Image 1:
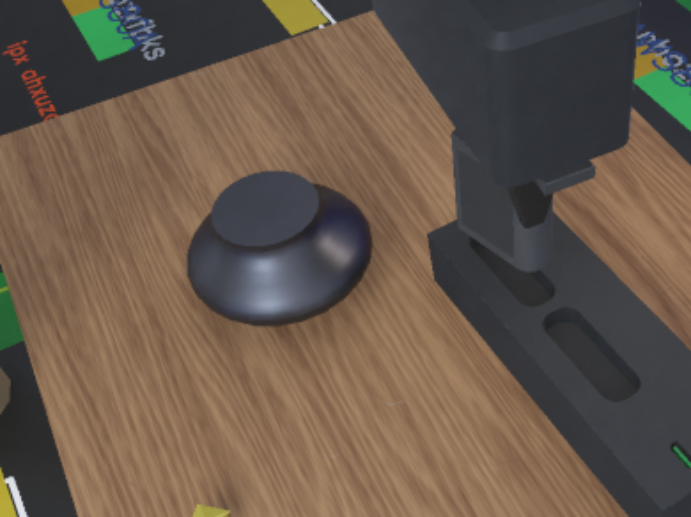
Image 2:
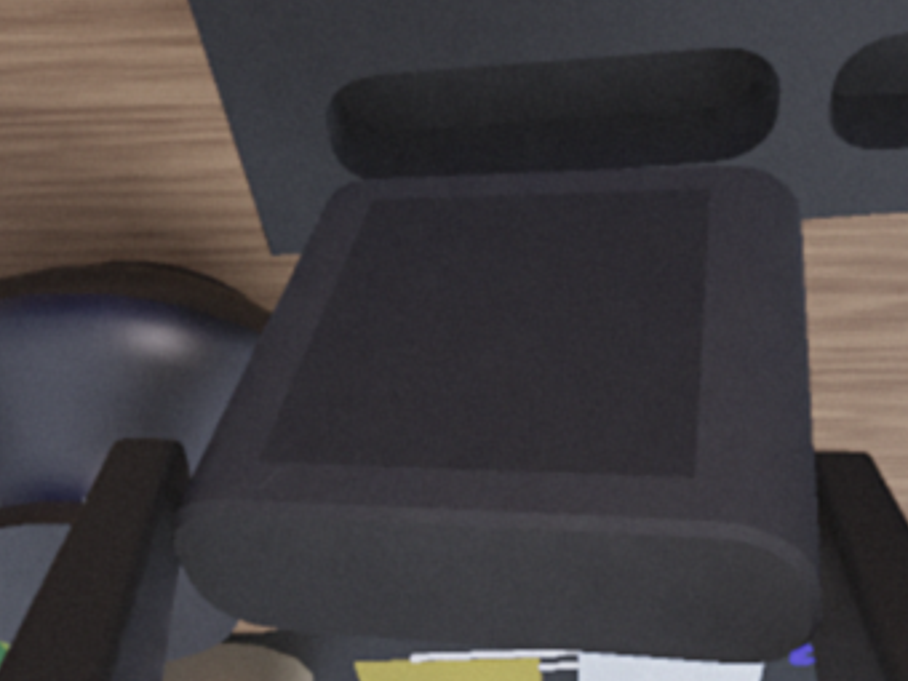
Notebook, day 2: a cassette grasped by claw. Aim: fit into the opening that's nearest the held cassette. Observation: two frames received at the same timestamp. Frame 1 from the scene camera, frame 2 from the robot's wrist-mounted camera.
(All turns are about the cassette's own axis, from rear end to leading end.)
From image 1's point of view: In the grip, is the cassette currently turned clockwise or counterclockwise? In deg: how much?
13° counterclockwise
